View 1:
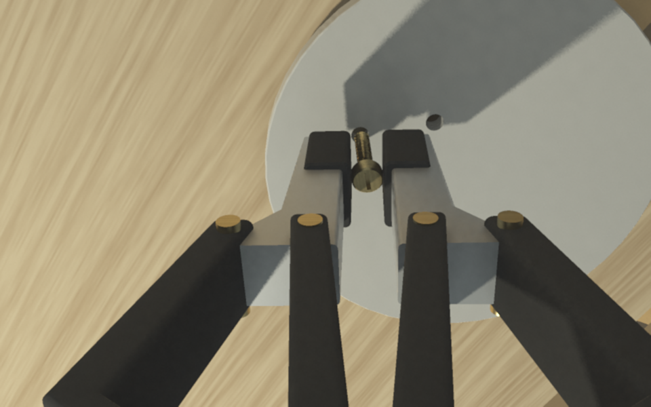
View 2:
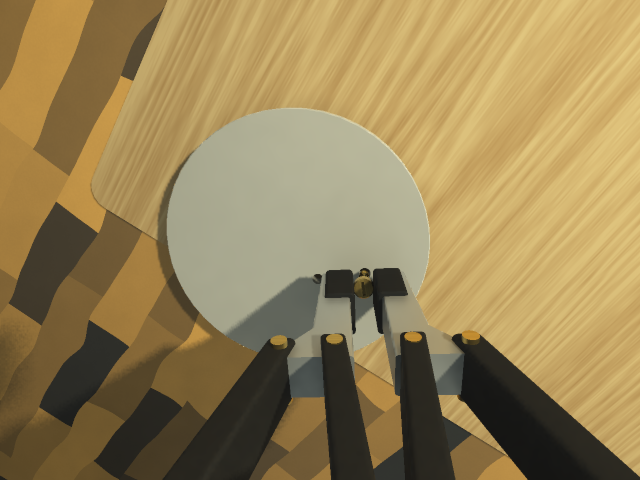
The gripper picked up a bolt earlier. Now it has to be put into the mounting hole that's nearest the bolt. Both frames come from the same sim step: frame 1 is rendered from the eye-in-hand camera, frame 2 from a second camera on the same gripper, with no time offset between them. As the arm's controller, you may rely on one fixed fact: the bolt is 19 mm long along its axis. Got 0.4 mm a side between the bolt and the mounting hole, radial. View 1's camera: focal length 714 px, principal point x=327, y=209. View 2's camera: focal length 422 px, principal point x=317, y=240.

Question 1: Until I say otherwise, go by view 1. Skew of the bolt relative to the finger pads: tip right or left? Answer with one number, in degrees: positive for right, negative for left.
-4
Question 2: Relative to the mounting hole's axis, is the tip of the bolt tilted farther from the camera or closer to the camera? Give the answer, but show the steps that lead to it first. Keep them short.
If it were straight, the bolt would be seen about 26° from end-on
It's seen about 34° from end-on
Its tail end leans 34 - 26 = 8° farther from the camera, so its tip points closer to the camera
Answer: Closer
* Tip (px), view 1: x=361, y=137
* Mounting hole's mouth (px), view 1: x=360, y=135
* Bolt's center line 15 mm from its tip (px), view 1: x=366, y=171
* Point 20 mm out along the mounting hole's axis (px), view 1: x=366, y=171
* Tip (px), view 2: x=364, y=274
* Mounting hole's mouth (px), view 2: x=364, y=273
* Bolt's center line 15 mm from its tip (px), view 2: x=363, y=285
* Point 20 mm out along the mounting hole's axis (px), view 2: x=364, y=294
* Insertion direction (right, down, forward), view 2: [0.12, -0.32, 0.94]
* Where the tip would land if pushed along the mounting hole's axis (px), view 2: x=364, y=273
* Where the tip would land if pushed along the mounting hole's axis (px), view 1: x=361, y=135
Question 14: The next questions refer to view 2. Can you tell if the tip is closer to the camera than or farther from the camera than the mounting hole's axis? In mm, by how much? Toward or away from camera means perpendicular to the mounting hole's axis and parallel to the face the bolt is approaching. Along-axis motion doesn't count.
Farther, 0.1 mm
